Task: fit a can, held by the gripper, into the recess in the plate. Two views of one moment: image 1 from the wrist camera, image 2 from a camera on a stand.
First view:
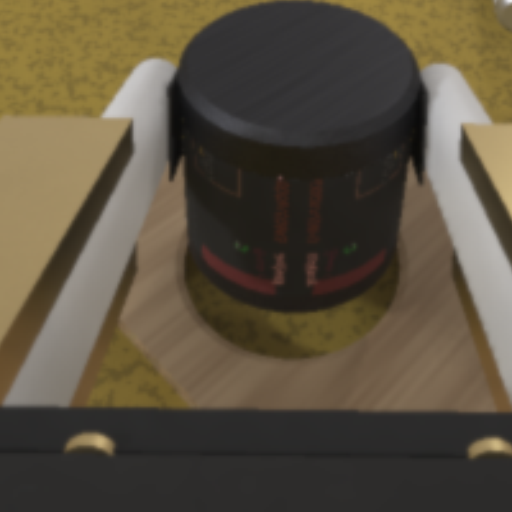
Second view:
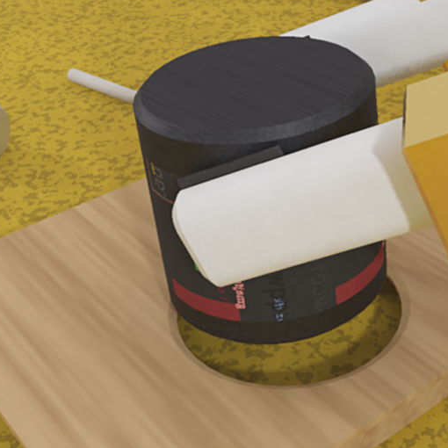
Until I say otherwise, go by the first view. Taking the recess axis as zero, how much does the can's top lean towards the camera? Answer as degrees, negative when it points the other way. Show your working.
Lower end at (292, 228)
50 mm back along its center line: (299, 66)
If it were straight, that would be at (297, 73)
The difference has a component of 7.5 px farther from the camera
At about 2.95 px/mm, that's 7.5 / 2.95 = 2.5 mm
Its top leans asin(2.5 / 50) = 3° that way, so its lower end points closer to the camera
Answer: -3
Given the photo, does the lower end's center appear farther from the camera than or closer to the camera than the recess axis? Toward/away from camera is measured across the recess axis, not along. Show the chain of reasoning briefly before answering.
The first view: lower end at (292, 228), recess at (292, 255)
The second view: lower end at (278, 277), recess at (288, 302)
Let g be the gap along the axis, d the offset away from the first view's camera, and s the offset to the right in the first view
s ≈ -0.1 mm
In the first view it looks 6.3 mm out along the axis: 0.61 g + 0.79 d = 6.3
In the second view it looks -2.1 mm across the axis (right is positive): -0.98 d + 0.17 s = -2.1
Solving: g = 7.6 mm, d = 2.1 mm
Answer: farther
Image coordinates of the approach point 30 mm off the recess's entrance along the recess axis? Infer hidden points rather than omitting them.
(294, 171)
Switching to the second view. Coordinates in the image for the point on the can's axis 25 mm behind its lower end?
(266, 188)
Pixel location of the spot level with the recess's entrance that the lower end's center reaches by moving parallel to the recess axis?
(279, 302)
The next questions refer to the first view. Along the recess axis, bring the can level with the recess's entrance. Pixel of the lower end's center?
(292, 248)
